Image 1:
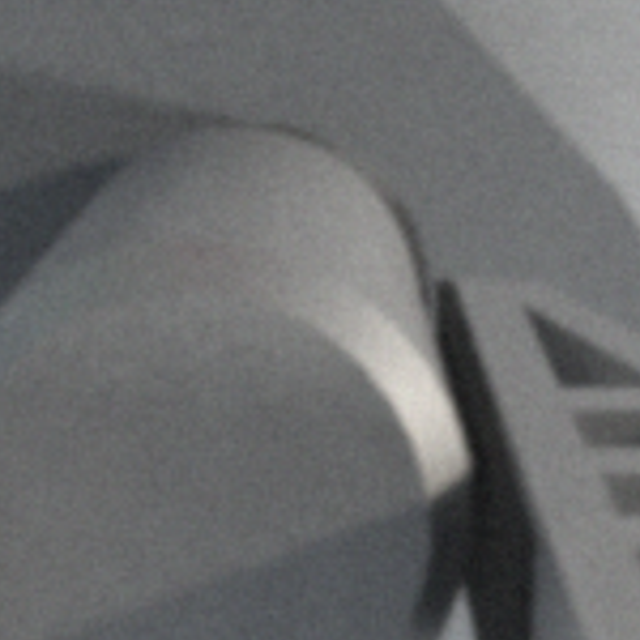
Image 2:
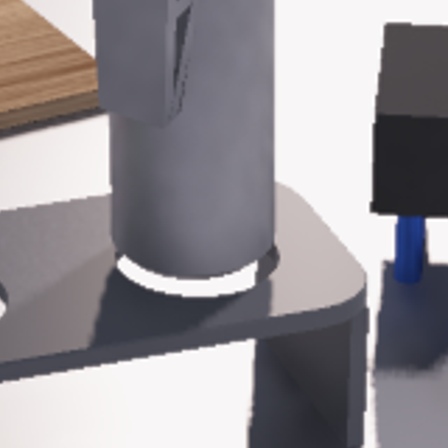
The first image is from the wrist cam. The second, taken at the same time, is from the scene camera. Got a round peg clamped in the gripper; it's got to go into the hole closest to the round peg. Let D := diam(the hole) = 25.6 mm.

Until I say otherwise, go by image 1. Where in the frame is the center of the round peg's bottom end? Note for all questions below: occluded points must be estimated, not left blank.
[237, 302]
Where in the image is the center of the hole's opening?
[255, 299]
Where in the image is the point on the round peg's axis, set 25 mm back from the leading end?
[223, 368]
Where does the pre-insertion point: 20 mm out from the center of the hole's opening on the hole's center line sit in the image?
[258, 350]
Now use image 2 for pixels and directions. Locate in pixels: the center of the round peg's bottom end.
[192, 244]
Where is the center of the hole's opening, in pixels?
[197, 255]
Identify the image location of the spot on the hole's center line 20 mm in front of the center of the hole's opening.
[198, 140]
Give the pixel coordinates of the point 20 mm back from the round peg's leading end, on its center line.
[191, 132]
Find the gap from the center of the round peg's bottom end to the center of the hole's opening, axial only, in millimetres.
2.4
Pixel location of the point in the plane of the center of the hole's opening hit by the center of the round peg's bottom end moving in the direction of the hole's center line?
[192, 258]
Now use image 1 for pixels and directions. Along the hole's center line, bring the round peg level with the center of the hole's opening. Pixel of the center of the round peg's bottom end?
[237, 297]
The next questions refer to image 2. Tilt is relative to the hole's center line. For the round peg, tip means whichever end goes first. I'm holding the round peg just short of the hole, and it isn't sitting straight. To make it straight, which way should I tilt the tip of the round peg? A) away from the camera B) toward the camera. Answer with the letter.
B
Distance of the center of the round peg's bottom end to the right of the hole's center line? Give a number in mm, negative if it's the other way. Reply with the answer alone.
-0.7
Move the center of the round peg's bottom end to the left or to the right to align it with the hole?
Right
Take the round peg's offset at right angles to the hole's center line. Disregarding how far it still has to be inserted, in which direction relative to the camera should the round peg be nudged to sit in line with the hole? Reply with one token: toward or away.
away
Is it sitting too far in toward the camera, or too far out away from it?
Too far in toward the camera
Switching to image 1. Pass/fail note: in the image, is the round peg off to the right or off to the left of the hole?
Off to the left
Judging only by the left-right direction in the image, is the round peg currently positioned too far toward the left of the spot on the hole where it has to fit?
Yes
